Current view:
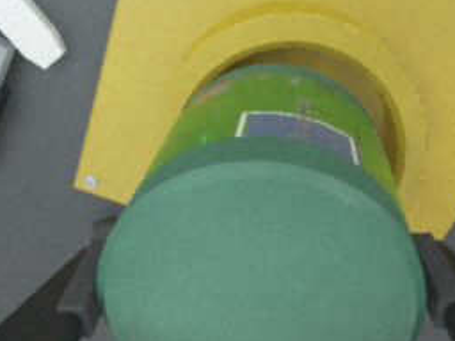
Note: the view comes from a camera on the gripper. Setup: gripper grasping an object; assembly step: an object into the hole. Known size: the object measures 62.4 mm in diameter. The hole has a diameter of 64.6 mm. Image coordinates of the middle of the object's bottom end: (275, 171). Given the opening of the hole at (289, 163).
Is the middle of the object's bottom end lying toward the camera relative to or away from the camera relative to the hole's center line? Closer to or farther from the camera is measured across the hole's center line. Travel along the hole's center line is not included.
away
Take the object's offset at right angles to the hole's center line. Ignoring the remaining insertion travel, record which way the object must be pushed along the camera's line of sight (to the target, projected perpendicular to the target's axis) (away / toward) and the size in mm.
Toward, 1.1 mm
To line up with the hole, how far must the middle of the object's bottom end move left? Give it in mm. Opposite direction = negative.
-4.4
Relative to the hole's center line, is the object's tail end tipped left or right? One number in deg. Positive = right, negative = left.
-3
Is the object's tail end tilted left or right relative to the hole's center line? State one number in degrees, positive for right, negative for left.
-3
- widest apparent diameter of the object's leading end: 201 px
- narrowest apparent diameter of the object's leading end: 183 px
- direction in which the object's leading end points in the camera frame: [0.04, -0.55, 0.84]
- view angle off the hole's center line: 23°
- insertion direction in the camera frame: [-0.01, -0.53, 0.85]
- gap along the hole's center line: 3.2 mm
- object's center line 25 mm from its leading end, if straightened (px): (276, 212)
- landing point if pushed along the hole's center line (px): (275, 167)
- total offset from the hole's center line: 4.5 mm
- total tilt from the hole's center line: 3°
